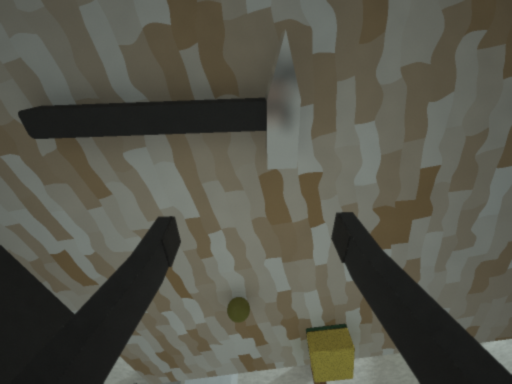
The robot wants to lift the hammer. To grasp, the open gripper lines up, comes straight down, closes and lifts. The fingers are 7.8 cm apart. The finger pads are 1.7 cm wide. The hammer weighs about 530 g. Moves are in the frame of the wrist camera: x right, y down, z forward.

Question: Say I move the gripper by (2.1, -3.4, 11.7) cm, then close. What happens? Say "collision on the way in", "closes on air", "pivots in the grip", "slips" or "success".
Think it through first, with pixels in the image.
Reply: Open fingertips: (237, 176) and (314, 175)
Their height above the table: 1.2 cm
Way in: clear.
Between the pads: nothing. They close 0.6 cm to the side of it.
Answer: closes on air

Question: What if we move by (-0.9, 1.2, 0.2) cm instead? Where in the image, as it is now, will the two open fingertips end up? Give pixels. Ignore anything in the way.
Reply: (161, 253) and (314, 249)

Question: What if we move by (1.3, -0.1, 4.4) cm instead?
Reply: (217, 218) and (330, 215)
